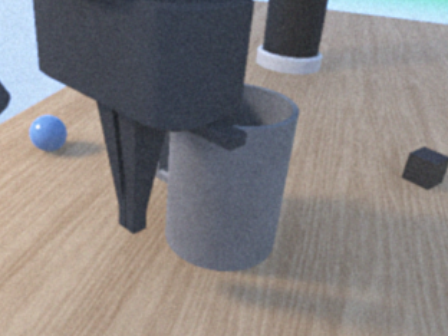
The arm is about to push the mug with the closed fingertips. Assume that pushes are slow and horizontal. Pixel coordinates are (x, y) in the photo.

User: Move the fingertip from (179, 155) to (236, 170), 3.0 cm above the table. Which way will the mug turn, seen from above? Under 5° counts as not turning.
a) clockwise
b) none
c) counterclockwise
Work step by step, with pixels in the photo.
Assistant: In the photo, it goes mostly right.
The center of mass is at (218, 177). Projected to the push's height, it's at (216, 191).
The push's line passes above the center of mass.
Pushing right, above the center of mass, turns it clockwise.
Answer: a
